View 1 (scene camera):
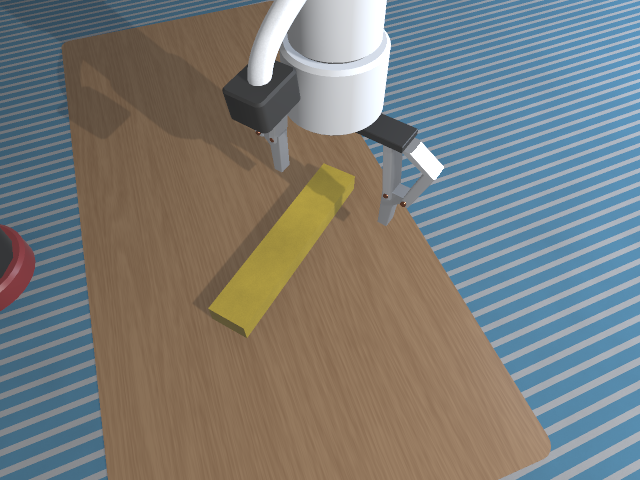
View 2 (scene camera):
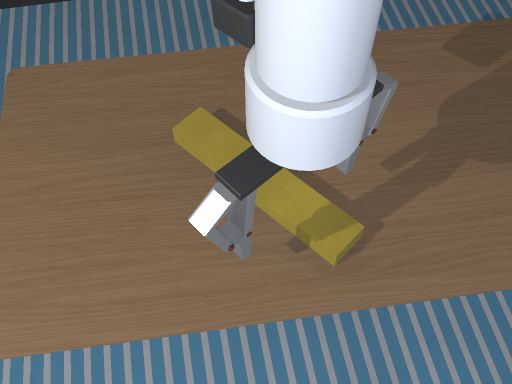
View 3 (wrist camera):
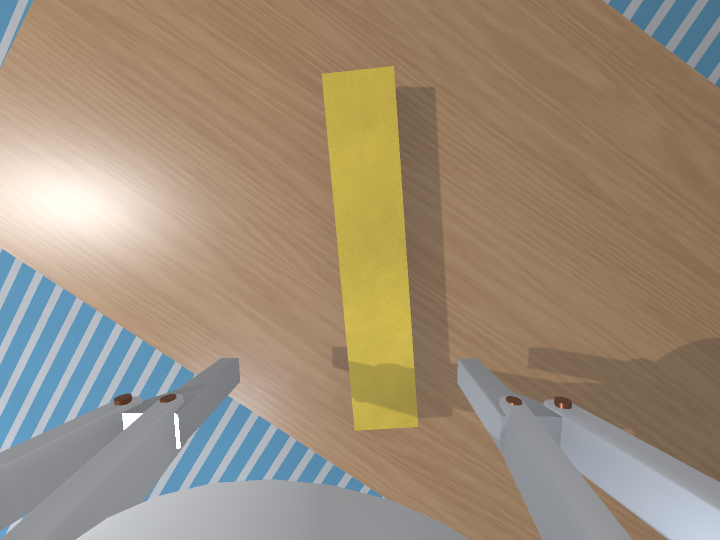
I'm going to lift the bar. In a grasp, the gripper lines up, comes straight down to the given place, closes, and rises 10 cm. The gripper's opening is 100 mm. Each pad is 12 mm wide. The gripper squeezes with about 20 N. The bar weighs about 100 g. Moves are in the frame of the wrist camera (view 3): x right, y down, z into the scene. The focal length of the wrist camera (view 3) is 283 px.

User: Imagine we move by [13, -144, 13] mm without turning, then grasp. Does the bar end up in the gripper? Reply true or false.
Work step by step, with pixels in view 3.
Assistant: Open fingertips: [275, 78] and [474, 73]
Their height above the table: 10 mm
Way in: clear.
The fingers overlap it by 8 mm from their tips.
Width at the pads: 34 mm
Once gripped, the pads press on it head-on.
Weight: about 100 g
Center of mass: [372, 259], 90 mm horizontally from the middle of where it's gripped
The pads can hold that.
Answer: true

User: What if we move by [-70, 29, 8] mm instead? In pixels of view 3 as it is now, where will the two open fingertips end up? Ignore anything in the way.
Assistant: [105, 424] and [307, 425]

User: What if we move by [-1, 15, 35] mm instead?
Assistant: [262, 374] and [434, 375]

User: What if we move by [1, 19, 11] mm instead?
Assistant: [251, 400] and [453, 402]
